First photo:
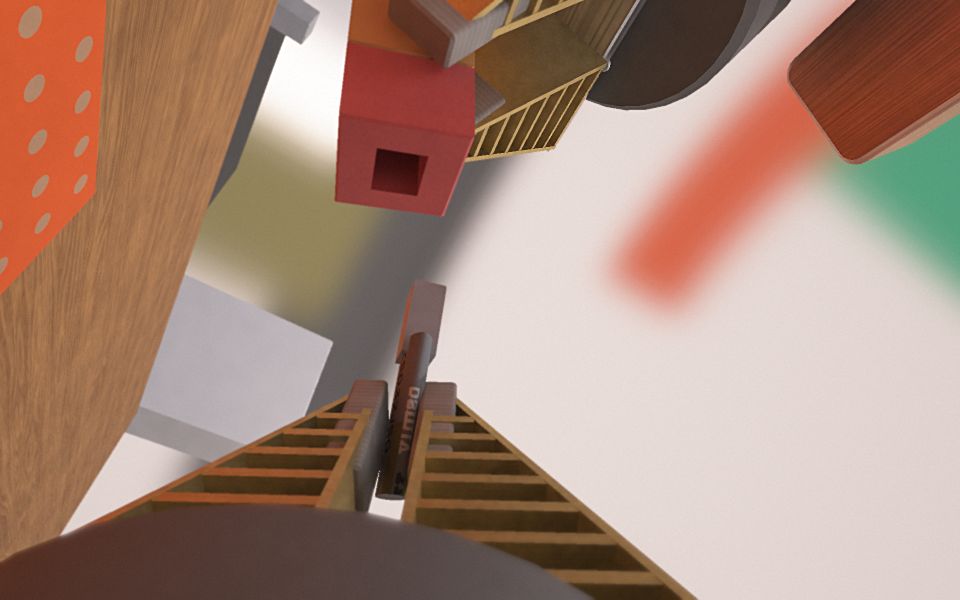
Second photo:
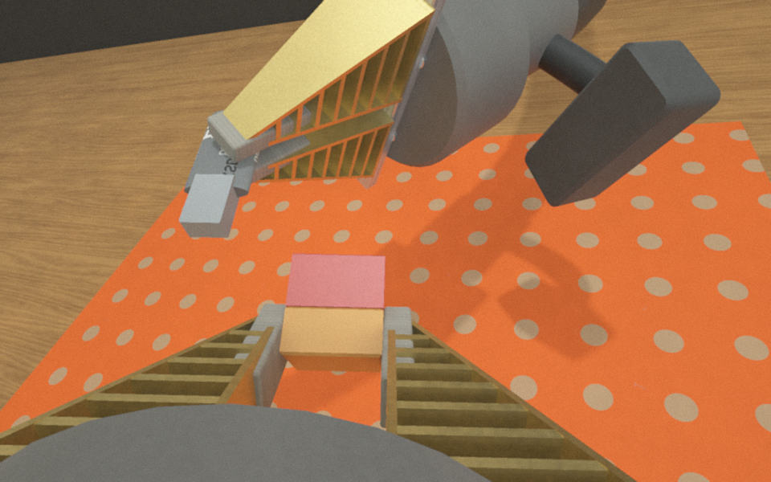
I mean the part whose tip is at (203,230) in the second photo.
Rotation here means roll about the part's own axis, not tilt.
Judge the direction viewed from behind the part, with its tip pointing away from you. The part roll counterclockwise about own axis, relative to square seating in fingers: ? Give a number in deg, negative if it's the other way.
-14
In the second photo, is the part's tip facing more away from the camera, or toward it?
toward
